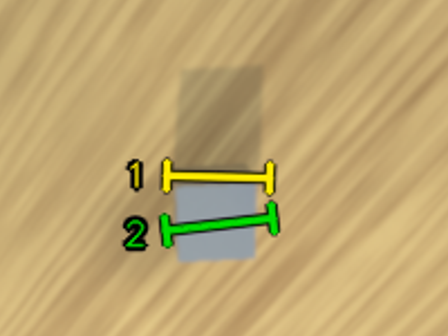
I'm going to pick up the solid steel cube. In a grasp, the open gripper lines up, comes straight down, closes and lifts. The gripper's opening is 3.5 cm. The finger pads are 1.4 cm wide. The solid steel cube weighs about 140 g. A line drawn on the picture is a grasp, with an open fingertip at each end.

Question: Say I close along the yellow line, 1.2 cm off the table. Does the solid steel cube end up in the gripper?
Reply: Yes.
